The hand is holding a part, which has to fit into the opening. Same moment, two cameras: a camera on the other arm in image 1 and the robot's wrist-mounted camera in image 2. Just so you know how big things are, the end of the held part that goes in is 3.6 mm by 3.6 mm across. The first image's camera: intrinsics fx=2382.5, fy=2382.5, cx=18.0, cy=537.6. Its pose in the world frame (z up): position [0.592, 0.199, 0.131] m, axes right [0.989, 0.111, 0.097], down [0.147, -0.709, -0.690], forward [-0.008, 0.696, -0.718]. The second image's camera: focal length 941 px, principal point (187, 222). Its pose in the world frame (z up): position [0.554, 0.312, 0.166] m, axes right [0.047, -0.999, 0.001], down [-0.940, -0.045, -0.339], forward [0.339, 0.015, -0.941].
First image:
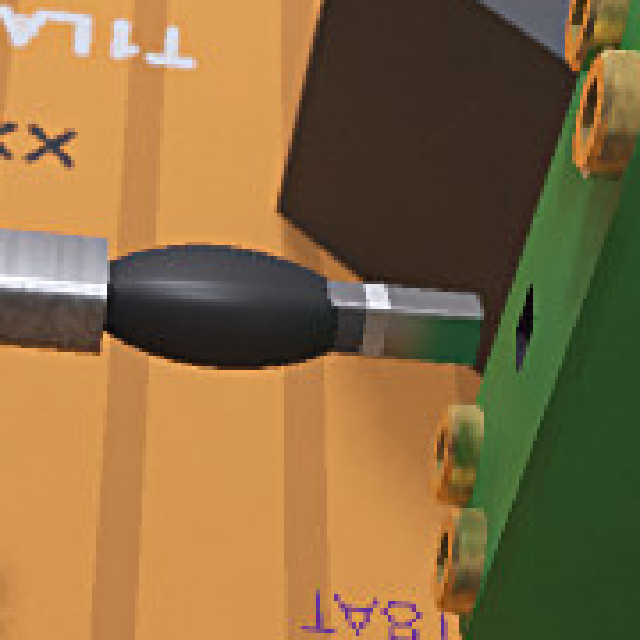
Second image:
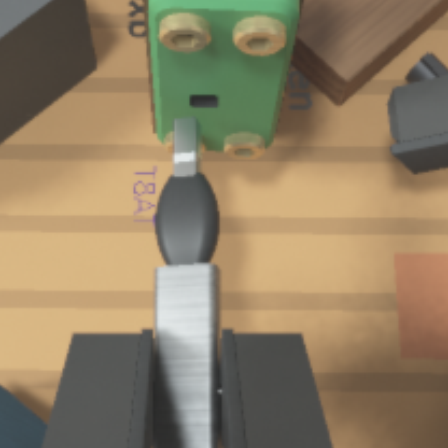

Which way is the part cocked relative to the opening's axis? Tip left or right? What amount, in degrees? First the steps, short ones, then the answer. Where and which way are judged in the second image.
Tip at (187, 122)
30 mm back along its center line: (187, 314)
If it were straight, that would be at (177, 312)
The difference has a component of 10.0 px right
At about 7.0 px/mm, that's 10.0 / 7.0 = 1.4 mm
Its tail end leans asin(1.4 / 30) = 3° that way, so its tip points left
Answer: Left, 3 degrees

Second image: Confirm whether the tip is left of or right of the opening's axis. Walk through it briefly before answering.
Tip at (187, 122), opening at (204, 101)
Gap along the axis ≈ 2.3 mm
Pushed straight in, it lands at (188, 108)
Its miss has a component of 15.8 px left
Scale that way ≈ 6.55 px/mm
Offset = 15.8 / 6.55 = 2.4 mm
Answer: Left

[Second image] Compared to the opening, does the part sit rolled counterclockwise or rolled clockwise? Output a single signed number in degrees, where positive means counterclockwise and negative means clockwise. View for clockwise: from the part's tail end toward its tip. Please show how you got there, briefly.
Across its tip, its midline runs from (175, 123) to (199, 120)
Matched to the opening, that would run from (175, 122) to (199, 122)
So it's rolled about 15° counterclockwise
Answer: 15

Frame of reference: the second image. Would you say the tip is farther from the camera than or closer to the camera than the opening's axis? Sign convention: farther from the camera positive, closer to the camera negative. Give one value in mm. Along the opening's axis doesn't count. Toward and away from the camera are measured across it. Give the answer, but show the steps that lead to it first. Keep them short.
The second image: tip at (187, 122), opening at (204, 101)
The first image: tip at (475, 330), opening at (524, 328)
Let g be the gap along the axis, d the offset away from the second image's camera, and s the offset to the right in the second image
s ≈ -2.4 mm
In the second image it looks 3.3 mm out along the axis: 0.89 g + 0.46 d = 3.3
In the first image it looks 0.6 mm across the axis (down is positive): 0.77 d + 0.64 s = 0.6
Solving: g = 2.3 mm, d = 2.8 mm
Answer: 2.8

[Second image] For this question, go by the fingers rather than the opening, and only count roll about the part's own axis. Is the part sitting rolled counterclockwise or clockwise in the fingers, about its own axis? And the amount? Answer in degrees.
Counterclockwise, 15 degrees

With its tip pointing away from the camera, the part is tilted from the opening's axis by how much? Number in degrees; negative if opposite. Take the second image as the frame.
-2

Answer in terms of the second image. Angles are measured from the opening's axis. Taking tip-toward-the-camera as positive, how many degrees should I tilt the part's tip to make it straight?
-2 degrees

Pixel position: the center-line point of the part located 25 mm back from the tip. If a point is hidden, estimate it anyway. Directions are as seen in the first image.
(77, 293)

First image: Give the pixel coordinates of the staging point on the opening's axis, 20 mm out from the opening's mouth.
(199, 280)

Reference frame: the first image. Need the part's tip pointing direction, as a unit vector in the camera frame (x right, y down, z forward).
[1.00, 0.09, 0.00]

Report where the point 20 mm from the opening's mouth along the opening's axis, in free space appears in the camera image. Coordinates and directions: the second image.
(198, 225)

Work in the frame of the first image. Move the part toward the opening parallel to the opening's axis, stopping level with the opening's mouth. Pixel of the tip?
(512, 336)

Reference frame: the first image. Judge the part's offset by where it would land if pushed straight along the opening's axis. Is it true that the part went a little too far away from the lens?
Yes

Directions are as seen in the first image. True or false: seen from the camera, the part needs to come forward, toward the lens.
True
